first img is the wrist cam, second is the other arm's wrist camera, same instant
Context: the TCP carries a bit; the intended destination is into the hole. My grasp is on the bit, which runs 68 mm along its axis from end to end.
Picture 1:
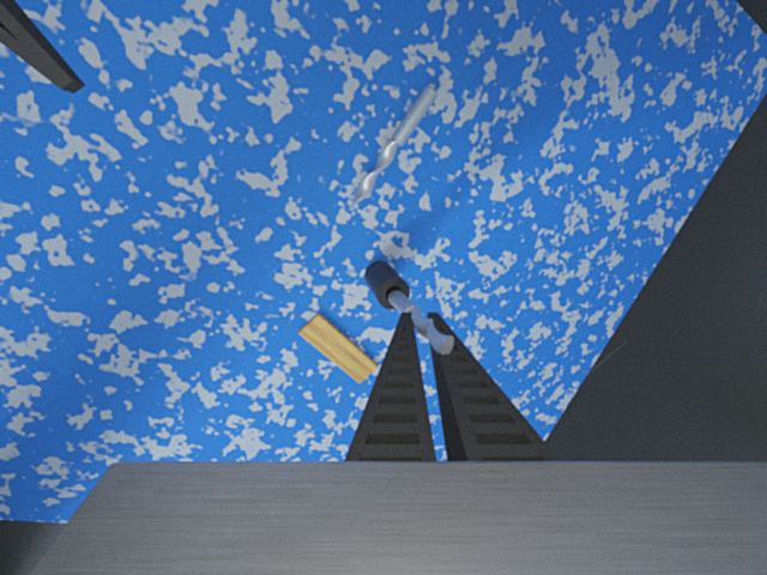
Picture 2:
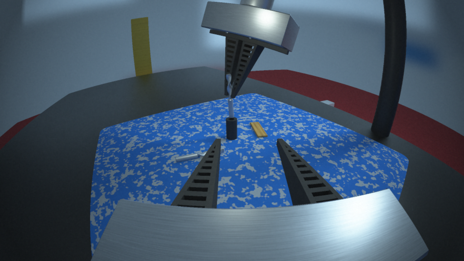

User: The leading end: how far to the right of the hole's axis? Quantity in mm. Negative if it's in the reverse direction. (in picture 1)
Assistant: -0.1
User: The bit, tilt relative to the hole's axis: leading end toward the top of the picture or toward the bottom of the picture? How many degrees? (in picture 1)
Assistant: 7.3° down
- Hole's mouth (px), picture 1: (393, 293)
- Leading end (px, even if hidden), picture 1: (395, 297)
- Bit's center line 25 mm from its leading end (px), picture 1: (409, 310)
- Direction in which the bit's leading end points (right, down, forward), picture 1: [-0.22, -0.24, 0.95]
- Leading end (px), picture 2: (231, 117)
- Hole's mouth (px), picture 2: (231, 119)
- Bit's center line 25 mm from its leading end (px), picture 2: (230, 102)
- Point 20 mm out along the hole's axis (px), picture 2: (231, 106)
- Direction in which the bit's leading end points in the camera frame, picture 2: [0.06, 0.83, 0.55]
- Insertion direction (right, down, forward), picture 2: [0.02, 0.89, 0.45]
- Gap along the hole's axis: 3.1 mm
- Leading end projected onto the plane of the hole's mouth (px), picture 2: (231, 118)
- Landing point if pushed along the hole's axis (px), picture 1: (393, 294)
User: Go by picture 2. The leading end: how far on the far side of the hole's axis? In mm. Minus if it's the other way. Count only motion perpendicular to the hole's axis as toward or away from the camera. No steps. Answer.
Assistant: 0.4
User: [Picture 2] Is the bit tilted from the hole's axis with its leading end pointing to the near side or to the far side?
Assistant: Far side
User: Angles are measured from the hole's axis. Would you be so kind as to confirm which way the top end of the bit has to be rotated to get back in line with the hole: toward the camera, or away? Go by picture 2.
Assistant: Away
